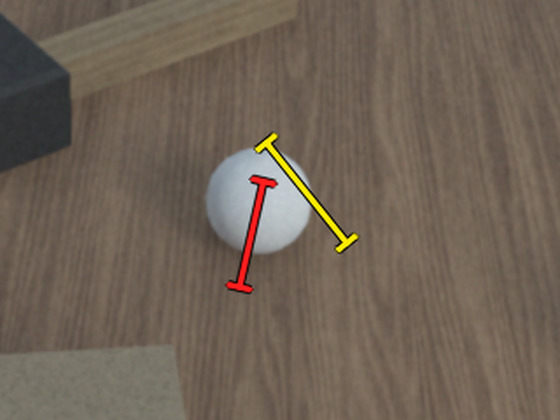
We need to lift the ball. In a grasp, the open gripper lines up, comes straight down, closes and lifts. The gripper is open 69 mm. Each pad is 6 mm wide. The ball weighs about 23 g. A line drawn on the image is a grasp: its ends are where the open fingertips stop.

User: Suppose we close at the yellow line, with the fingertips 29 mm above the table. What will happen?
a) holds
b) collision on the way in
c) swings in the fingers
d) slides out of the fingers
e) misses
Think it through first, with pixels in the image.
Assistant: Open fingertips: (266, 142) and (346, 243)
Way in: clear.
The fingers overlap it by 9 mm from their tips.
They meet a corner or a slope.
That's too steep for friction to hold.
Answer: d
